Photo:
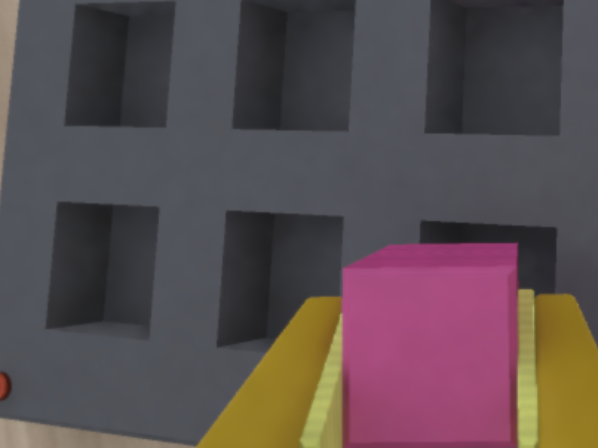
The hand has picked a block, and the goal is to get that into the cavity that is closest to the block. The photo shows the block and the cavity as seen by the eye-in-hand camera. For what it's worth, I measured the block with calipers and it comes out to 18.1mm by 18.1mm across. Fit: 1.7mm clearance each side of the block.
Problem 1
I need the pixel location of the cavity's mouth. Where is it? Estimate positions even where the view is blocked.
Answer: [484, 299]

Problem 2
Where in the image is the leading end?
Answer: [454, 308]

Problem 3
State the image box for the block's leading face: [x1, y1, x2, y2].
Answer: [397, 249, 513, 368]

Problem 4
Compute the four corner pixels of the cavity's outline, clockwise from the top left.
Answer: [420, 220], [557, 227], [552, 383], [413, 368]

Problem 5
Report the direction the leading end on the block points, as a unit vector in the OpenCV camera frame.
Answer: [0.03, 0.14, 0.99]

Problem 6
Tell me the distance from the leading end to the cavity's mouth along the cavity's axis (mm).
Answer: 4 mm

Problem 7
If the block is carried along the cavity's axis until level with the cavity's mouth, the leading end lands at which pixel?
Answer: [467, 305]

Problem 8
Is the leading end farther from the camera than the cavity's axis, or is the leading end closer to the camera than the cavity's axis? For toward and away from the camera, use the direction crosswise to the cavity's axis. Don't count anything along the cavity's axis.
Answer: farther

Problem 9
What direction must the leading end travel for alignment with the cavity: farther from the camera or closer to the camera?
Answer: closer

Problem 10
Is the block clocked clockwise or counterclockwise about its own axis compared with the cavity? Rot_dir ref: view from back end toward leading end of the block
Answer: counterclockwise

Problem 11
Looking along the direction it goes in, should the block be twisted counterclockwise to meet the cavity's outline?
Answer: No.

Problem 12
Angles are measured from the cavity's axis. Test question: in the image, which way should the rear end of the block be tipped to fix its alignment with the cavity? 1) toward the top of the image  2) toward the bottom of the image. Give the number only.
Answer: 1

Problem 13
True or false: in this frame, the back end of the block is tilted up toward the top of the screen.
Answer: False

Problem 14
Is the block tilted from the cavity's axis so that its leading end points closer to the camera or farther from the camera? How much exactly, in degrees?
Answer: farther, 19°

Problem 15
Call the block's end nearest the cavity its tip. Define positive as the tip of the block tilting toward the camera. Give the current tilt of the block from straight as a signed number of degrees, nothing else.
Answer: -19
